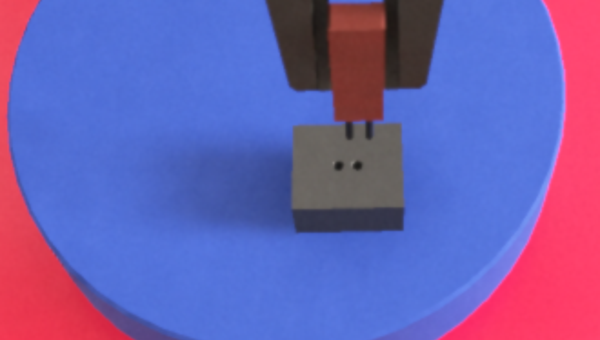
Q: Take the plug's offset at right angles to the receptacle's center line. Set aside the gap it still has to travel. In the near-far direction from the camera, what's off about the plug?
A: It's too far from the camera.
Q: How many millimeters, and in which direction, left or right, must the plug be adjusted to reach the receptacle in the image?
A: 1.8 mm, left
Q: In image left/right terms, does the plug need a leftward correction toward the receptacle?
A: Yes
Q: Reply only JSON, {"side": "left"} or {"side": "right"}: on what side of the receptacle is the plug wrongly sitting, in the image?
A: {"side": "right"}
